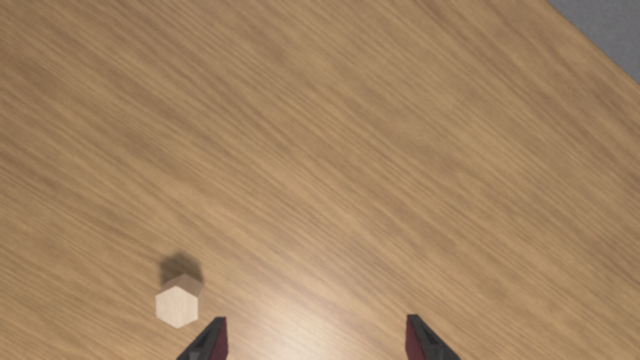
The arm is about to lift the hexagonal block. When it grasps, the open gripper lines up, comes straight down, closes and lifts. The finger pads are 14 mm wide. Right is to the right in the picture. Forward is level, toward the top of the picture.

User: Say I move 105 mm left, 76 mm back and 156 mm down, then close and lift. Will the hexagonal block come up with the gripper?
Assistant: Yes.

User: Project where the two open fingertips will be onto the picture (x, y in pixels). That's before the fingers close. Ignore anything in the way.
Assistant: [138, 299] and [220, 298]

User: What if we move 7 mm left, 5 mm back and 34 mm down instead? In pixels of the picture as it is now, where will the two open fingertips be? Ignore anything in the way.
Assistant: [229, 297] and [373, 295]

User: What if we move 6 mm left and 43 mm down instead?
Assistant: [234, 277] and [372, 275]

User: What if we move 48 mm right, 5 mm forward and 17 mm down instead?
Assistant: [358, 295] and [517, 293]

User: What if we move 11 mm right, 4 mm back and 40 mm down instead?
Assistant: [270, 288] and [409, 286]

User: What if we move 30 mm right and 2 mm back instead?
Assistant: [313, 339] and [489, 337]

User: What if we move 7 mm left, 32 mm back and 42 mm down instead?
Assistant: [235, 340] and [367, 338]
